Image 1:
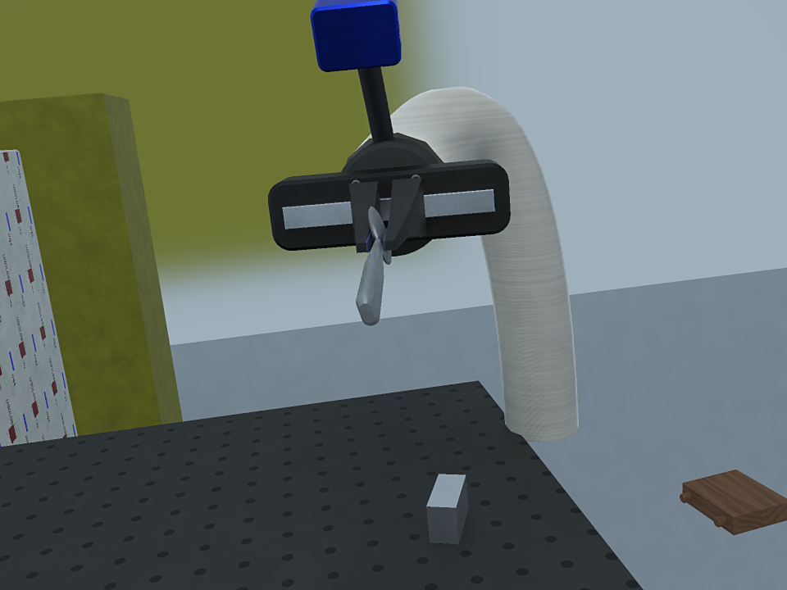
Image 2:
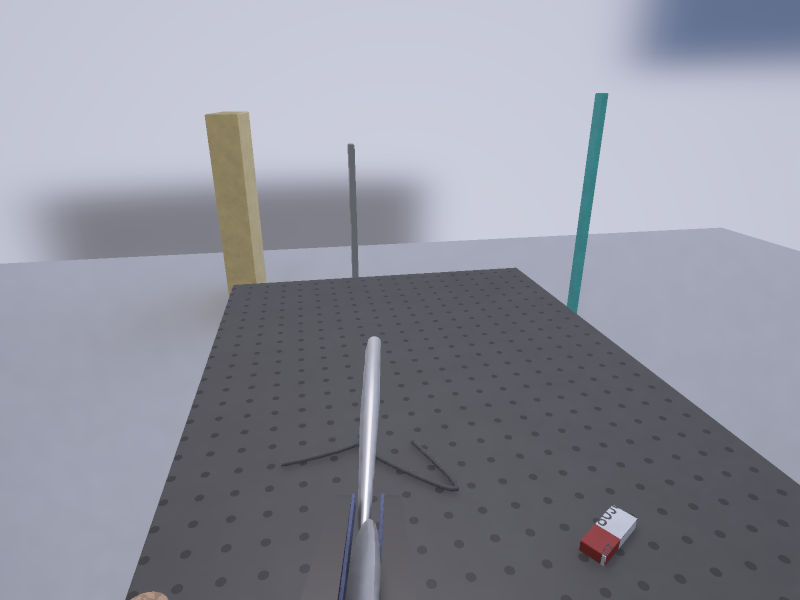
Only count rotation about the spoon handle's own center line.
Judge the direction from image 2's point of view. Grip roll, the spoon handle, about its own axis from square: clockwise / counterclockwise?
clockwise
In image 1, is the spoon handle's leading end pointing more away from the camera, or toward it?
toward
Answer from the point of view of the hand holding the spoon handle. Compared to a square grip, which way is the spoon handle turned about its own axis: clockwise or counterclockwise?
clockwise
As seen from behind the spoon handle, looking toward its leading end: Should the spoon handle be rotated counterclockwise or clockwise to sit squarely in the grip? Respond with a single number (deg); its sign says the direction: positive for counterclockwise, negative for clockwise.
14
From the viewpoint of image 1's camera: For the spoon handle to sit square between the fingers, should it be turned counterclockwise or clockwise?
clockwise
